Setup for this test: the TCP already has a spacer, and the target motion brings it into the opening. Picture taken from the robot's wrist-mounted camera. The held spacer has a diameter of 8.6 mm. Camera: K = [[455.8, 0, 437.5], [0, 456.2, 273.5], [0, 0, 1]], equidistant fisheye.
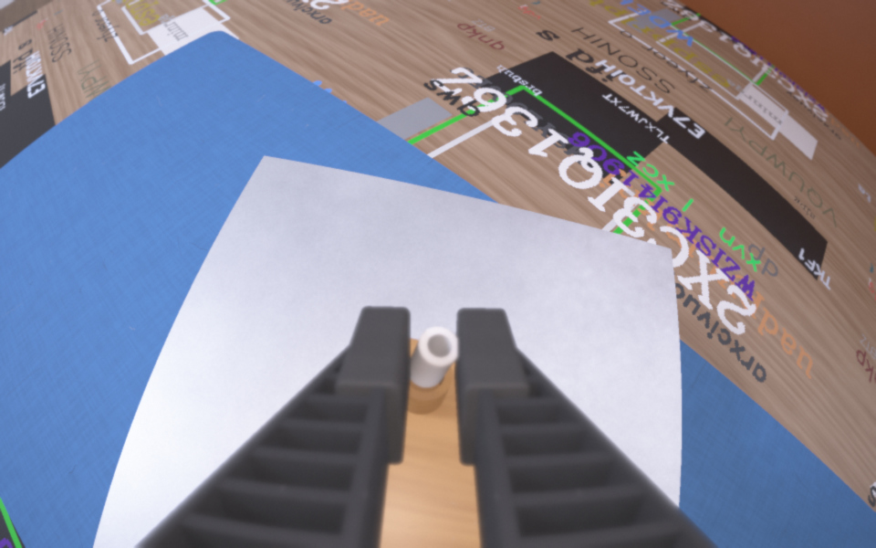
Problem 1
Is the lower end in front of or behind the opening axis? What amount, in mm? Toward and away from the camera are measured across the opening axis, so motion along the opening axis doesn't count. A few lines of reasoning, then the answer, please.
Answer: Lower end at (425, 369), opening at (424, 373)
Gap along the axis ≈ 3.3 mm
Pushed straight in, it lands at (424, 374)
Its miss has a component of 0.9 px toward the viewer
Scale that way ≈ 3.94 px/mm
Offset = 0.9 / 3.94 = 0.2 mm
Answer: in front, 0.2 mm
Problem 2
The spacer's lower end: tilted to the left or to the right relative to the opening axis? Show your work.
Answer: Lower end at (425, 369)
10 mm back along its center line: (434, 354)
If it were straight, that would be at (429, 354)
The difference has a component of 5.0 px to the right
At about 4.73 px/mm, that's 5.0 / 4.73 = 1.1 mm
Its rear end leans asin(1.1 / 10) = 6° that way, so its lower end points to the left
Answer: left
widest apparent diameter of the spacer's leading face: 37 px
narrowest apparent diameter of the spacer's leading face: 34 px
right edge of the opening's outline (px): (444, 377)
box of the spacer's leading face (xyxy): [407, 352, 443, 387]
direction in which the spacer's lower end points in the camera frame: [-0.21, 0.51, 0.84]
